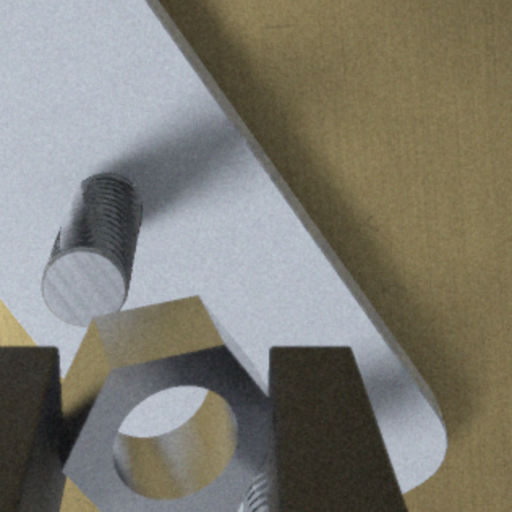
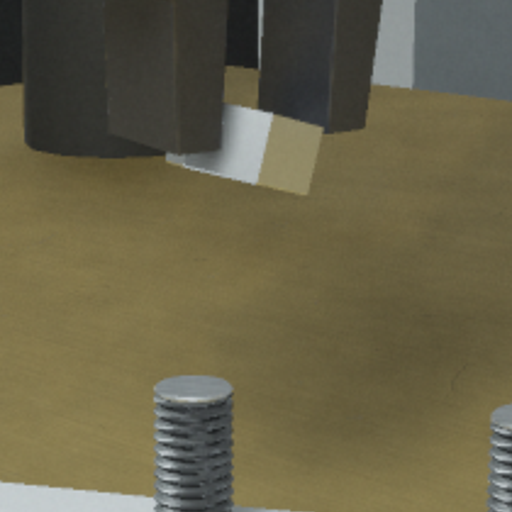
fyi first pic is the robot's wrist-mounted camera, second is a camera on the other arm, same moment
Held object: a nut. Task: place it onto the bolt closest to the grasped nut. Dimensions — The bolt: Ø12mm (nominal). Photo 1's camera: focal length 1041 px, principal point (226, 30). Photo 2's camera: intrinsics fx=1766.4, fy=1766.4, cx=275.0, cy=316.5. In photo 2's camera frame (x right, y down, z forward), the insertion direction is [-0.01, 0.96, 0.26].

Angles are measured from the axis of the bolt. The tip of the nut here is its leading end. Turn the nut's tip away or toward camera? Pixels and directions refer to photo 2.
away

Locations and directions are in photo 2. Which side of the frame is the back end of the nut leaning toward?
Right

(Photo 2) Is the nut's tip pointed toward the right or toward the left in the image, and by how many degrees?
Toward the left, 13°

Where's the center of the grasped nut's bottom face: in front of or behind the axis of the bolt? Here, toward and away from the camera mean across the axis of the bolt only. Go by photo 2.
behind

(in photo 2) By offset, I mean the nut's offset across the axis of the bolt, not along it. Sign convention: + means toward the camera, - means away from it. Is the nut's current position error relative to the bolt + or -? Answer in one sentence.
The error is -.
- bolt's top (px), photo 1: (83, 289)
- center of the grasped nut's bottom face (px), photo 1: (153, 385)
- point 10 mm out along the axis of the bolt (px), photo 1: (73, 327)
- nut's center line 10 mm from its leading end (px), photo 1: (176, 442)
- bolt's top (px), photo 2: (193, 386)
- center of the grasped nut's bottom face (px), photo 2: (235, 178)
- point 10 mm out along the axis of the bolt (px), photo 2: (193, 320)
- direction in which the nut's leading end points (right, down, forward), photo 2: [-0.23, 0.97, 0.08]
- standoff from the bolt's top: 29 mm
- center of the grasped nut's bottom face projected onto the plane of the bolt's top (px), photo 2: (234, 365)
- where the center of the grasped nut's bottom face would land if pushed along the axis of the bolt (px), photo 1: (168, 262)

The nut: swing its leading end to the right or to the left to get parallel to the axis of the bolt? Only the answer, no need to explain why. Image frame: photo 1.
right
